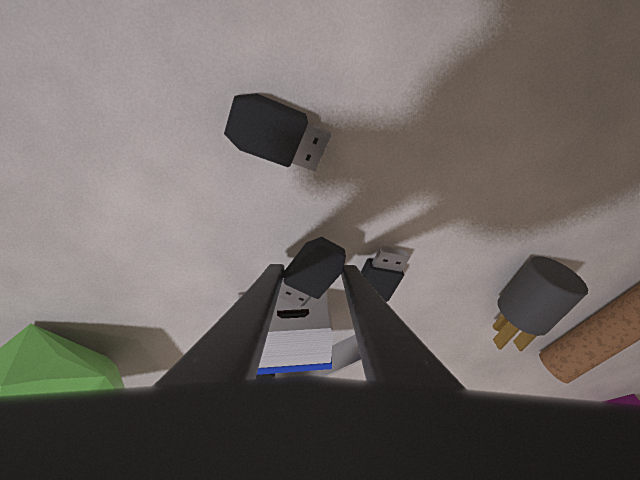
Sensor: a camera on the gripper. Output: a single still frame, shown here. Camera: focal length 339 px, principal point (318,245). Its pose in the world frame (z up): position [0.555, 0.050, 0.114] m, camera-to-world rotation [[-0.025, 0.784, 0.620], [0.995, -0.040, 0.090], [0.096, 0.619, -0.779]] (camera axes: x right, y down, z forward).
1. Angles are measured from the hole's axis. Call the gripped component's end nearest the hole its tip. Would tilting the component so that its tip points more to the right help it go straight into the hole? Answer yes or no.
yes
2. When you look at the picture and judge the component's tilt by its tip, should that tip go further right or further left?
The tip should go further right.
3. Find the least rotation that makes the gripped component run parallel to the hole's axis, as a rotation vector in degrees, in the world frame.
[0, 0, 32]
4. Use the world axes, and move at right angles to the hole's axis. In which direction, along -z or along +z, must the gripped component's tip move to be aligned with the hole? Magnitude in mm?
0 mm
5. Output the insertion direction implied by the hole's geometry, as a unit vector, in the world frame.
[1.00, 0.00, 0.00]
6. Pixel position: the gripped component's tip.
(289,298)
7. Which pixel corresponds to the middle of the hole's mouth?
(293,313)
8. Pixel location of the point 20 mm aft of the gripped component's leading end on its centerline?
(315,267)
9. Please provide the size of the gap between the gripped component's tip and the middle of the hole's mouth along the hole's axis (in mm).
10 mm
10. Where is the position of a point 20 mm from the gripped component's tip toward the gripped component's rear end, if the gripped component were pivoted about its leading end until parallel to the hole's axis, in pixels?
(288,263)
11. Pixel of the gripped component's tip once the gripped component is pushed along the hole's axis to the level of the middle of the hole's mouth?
(290,314)
